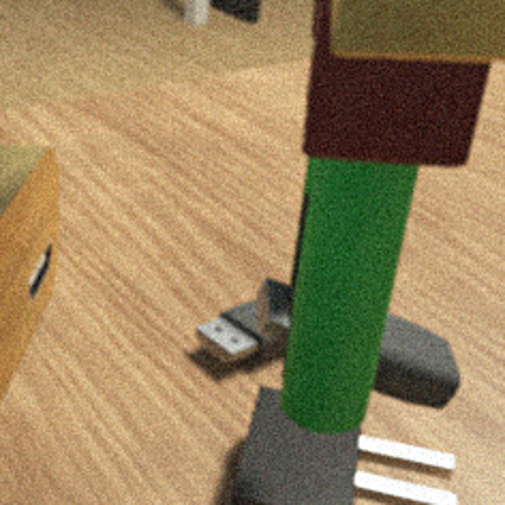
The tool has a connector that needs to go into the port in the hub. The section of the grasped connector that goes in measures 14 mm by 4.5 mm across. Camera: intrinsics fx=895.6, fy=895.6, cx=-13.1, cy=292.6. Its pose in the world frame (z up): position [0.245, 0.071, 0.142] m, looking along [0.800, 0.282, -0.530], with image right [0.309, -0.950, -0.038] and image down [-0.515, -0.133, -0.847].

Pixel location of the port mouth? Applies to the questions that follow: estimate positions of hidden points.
[40, 271]
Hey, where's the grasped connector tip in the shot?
[261, 306]
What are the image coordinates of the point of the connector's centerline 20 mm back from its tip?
[368, 346]
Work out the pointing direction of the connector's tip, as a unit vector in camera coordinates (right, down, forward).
[-0.94, -0.35, 0.01]
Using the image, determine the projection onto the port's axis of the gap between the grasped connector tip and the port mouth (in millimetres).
39.0
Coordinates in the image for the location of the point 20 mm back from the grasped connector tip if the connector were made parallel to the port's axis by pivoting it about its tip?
[383, 322]
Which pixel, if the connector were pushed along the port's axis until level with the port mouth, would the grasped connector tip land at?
[47, 278]
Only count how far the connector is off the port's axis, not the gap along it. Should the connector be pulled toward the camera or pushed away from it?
pulled
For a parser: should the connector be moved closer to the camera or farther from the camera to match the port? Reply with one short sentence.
It should be moved closer to the camera.
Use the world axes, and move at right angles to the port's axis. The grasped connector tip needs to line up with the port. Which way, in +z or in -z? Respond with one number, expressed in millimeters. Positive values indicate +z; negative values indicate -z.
4.1
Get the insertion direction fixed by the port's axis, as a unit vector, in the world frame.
[0.00, 1.00, 0.00]
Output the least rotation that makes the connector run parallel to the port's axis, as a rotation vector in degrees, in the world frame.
[-19, 0, -6]
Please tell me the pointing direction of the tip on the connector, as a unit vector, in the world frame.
[-0.11, 0.94, 0.33]
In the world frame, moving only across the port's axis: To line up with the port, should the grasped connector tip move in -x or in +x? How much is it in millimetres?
4.6 mm -x
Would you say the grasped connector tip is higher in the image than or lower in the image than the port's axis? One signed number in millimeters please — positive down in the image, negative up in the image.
1.0
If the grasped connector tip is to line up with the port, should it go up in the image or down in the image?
Up
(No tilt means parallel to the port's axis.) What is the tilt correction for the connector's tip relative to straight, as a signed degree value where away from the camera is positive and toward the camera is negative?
+16°
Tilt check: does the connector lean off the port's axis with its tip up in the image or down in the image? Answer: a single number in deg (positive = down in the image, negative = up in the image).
-13
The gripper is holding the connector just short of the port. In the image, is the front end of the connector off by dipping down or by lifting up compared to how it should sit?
up
